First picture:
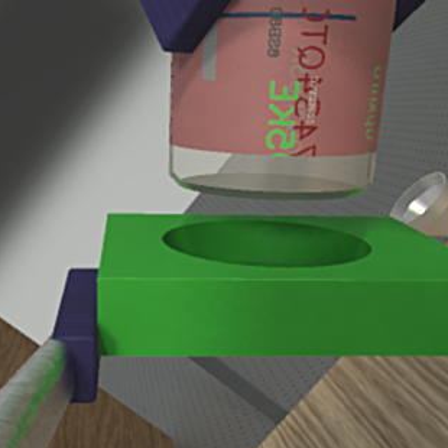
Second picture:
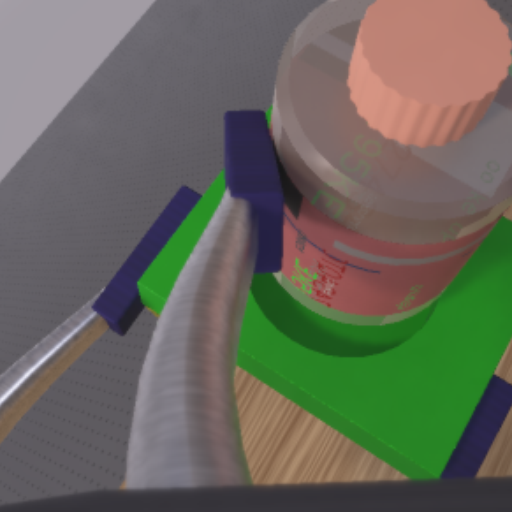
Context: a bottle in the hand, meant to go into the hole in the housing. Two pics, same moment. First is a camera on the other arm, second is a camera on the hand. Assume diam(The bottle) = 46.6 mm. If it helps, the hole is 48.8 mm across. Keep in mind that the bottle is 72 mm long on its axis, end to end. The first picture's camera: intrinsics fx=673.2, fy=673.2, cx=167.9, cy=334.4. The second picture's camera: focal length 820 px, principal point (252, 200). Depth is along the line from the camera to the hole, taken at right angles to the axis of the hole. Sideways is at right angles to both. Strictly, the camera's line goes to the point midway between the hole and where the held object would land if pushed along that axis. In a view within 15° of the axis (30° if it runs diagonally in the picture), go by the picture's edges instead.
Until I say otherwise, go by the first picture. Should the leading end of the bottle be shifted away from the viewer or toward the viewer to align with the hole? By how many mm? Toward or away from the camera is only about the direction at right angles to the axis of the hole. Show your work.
The first picture: leading end at (267, 185), hole at (265, 240)
The second picture: leading end at (359, 230), hole at (344, 258)
Let g be the gap along the axis, d the offset away from the first picture's camera, and s the offset to the right in the first picture
s ≈ -0.3 mm
In the first picture it looks 12.8 mm out along the axis: 0.98 g + 0.22 d = 12.8
In the second picture it looks 7.3 mm out along the axis: 0.39 g + 0.85 d - 0.34 s = 7.3
Solving: g = 12.4 mm, d = 2.8 mm
Final answer: toward, 2.8 mm
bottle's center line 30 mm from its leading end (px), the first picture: (278, 45)
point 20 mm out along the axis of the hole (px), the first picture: (271, 153)
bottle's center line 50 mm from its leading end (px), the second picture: (405, 116)
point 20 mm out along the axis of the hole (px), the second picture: (357, 225)
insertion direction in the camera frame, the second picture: [-0.04, 0.43, 0.90]
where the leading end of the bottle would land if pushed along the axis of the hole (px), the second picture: (350, 250)
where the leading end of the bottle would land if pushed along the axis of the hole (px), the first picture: (263, 238)
